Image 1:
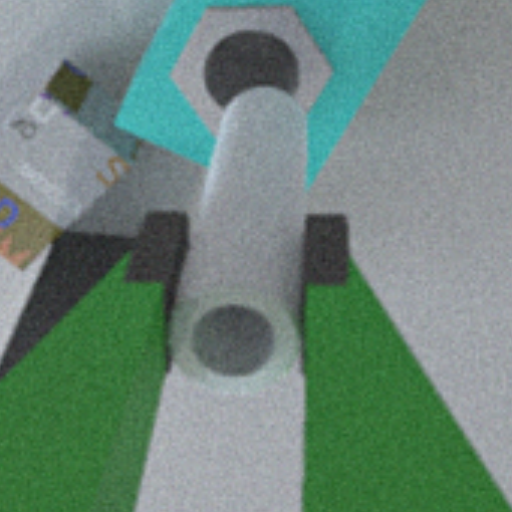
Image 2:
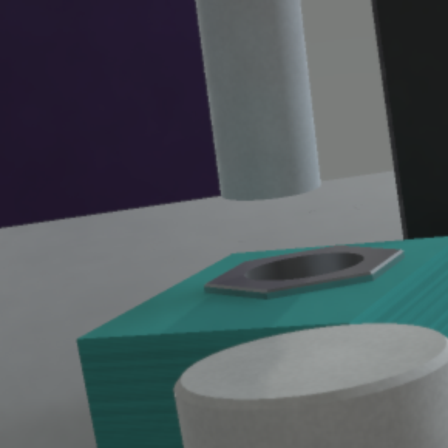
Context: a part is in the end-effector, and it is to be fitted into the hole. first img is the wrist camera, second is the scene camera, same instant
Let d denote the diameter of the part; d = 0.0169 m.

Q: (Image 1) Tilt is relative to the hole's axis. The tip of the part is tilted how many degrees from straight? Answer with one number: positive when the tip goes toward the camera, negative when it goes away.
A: -2.7°
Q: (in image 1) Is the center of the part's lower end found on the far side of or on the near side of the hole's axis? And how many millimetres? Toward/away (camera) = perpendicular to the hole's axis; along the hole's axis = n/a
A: far side, 5 mm
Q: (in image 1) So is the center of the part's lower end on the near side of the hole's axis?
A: no
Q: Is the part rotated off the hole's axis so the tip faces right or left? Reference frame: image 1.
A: right
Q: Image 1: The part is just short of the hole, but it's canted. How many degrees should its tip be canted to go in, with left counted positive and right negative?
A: +1.9°
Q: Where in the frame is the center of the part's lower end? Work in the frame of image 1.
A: [264, 127]
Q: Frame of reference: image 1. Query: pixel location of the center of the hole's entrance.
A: [251, 74]
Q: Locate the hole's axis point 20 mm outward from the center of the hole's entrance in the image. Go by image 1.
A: [246, 119]
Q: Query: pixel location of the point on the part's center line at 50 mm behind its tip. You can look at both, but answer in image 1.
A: [242, 281]
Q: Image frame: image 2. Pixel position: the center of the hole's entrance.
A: [304, 266]
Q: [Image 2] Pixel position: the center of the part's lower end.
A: [271, 189]
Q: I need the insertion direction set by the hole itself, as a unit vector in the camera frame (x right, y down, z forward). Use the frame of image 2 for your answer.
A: [0.14, 0.96, 0.25]
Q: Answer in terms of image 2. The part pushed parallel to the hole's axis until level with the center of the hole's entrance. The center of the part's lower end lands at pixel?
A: [282, 264]
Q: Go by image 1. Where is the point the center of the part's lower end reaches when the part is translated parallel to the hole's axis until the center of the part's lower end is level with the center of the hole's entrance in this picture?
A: [266, 98]
